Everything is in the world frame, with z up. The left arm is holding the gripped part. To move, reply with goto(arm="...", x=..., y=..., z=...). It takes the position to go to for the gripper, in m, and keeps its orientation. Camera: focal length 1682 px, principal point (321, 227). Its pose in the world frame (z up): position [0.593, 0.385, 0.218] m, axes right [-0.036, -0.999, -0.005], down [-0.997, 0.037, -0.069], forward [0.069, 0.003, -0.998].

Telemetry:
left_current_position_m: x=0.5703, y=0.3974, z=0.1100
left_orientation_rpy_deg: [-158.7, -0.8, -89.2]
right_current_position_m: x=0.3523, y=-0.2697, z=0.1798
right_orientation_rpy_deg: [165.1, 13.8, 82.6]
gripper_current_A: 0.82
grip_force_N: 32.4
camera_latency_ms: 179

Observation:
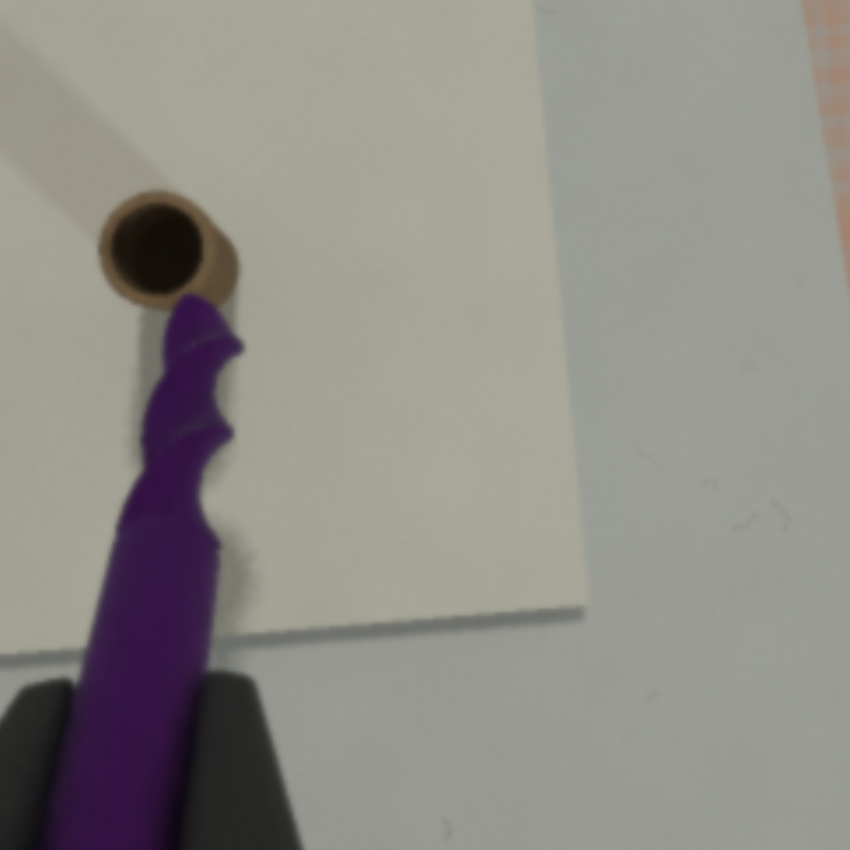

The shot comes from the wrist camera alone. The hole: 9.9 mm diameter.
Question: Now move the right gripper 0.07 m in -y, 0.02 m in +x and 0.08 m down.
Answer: goto(arm="right", x=0.3723, y=-0.3397, z=0.0998)
